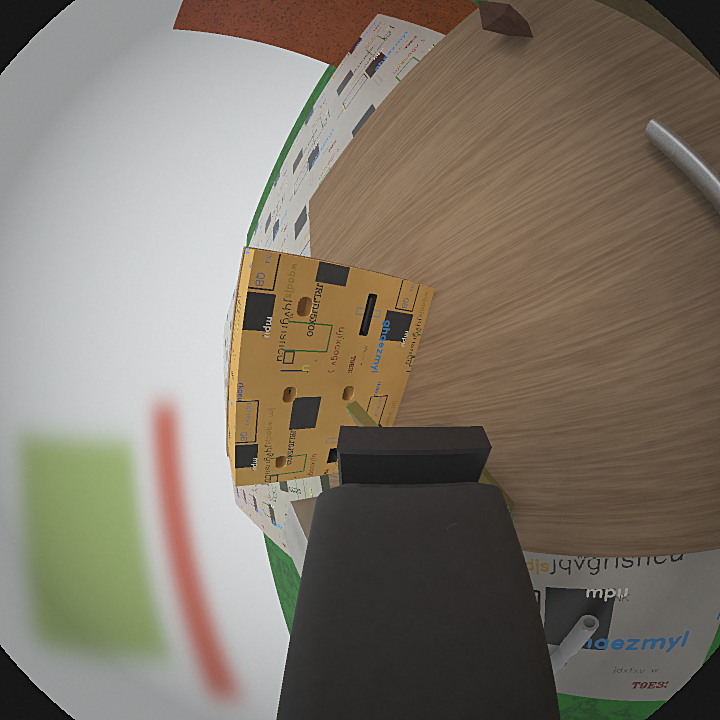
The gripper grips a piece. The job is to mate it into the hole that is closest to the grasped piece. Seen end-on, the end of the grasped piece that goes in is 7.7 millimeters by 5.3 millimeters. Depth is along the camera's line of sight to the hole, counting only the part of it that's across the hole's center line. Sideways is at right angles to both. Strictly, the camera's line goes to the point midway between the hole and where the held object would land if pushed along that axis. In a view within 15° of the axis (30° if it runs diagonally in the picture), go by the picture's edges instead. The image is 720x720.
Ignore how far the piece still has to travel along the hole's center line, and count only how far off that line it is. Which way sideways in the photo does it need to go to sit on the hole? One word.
right
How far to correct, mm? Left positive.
-4.3 mm
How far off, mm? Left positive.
4.3 mm
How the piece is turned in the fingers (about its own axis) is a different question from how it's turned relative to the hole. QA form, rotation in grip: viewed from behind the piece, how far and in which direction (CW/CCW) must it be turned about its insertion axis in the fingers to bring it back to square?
22° CW
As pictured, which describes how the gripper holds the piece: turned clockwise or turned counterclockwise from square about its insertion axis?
It's held turned counterclockwise from square.
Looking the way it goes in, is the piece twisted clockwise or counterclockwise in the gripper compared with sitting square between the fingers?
It's twisted counterclockwise in the gripper.
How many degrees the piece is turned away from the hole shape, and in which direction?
37° counterclockwise
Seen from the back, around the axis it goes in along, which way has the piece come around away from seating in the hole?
Counterclockwise
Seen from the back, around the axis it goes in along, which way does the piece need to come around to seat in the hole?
Clockwise
